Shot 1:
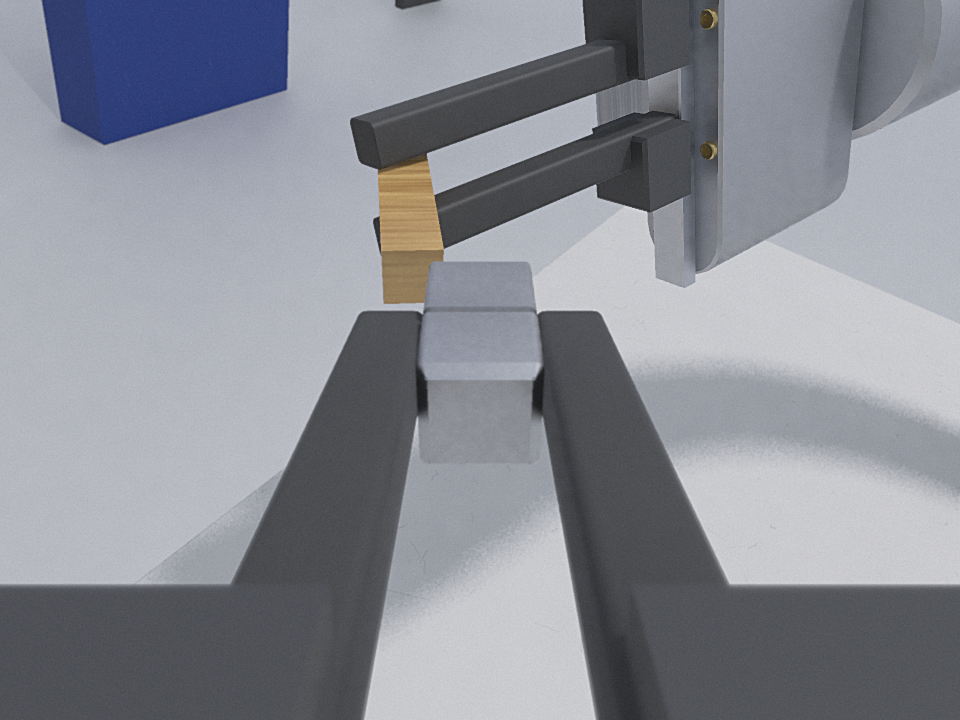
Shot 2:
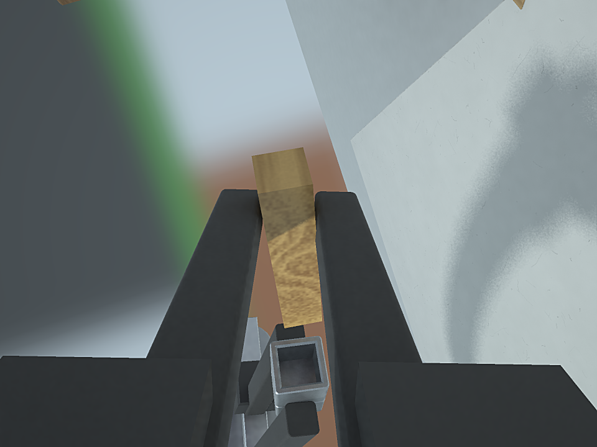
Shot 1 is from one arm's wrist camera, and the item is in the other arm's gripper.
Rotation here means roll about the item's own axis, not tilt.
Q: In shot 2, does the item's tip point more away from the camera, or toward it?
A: Away
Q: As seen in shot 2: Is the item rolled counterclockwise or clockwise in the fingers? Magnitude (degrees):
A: Counterclockwise, 10°
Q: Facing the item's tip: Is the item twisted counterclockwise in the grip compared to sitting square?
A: No
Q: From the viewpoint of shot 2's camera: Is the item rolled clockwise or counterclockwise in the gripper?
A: Counterclockwise
